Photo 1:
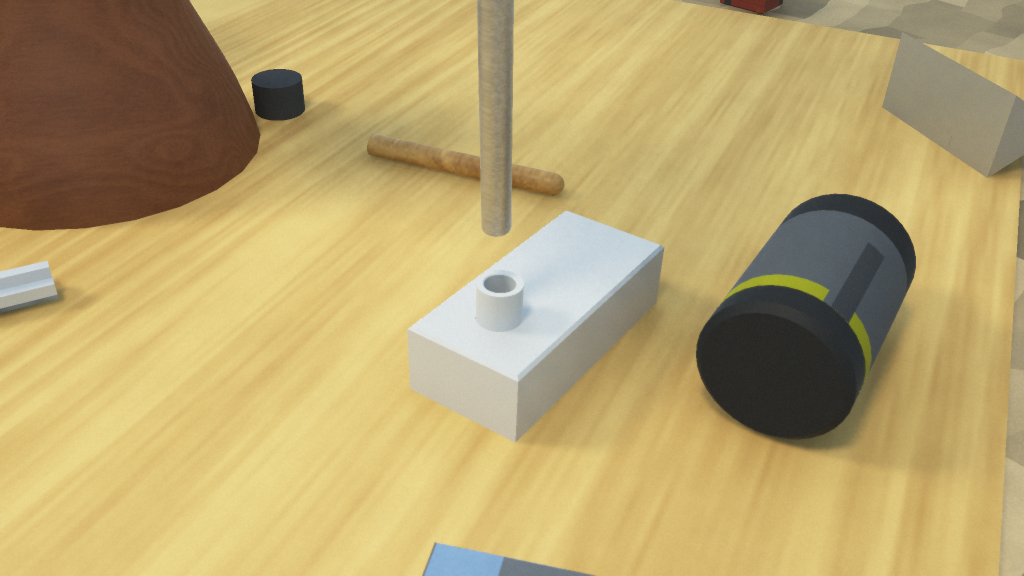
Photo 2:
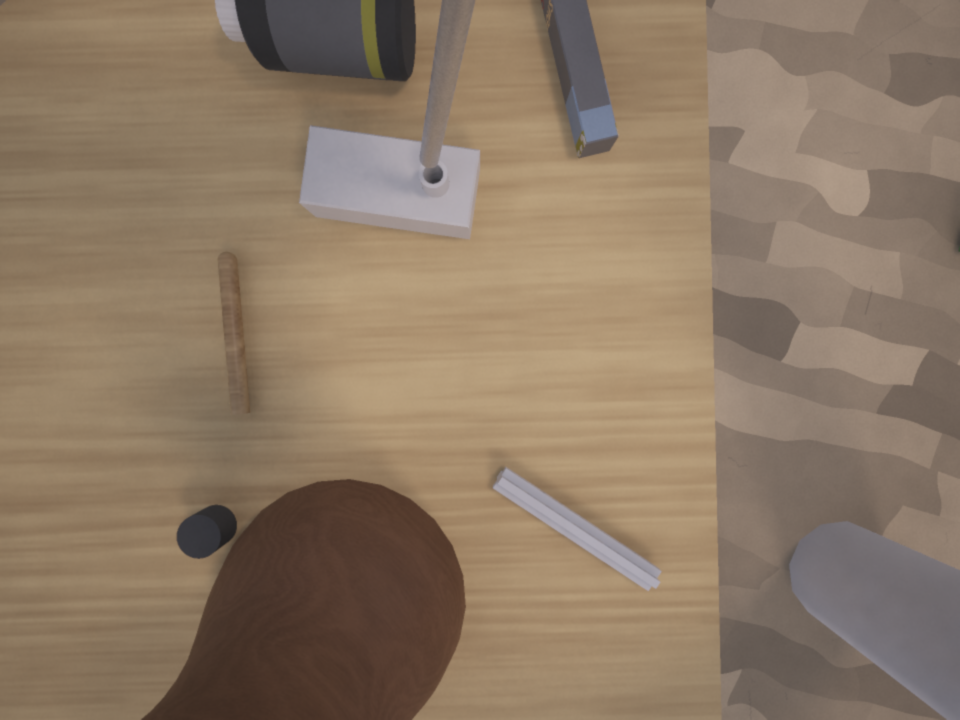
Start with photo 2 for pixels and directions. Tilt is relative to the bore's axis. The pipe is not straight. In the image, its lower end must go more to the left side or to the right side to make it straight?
right
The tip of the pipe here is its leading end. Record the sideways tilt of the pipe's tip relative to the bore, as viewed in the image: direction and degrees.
Left, 13°
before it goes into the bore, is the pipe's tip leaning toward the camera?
yes
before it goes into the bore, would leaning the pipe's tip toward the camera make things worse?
yes
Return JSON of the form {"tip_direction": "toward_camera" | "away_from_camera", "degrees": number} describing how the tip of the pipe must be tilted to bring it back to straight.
{"tip_direction": "away_from_camera", "degrees": 2}
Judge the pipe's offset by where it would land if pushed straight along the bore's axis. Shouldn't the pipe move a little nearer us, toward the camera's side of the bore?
No
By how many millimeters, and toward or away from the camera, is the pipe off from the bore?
1.3 mm toward the camera.
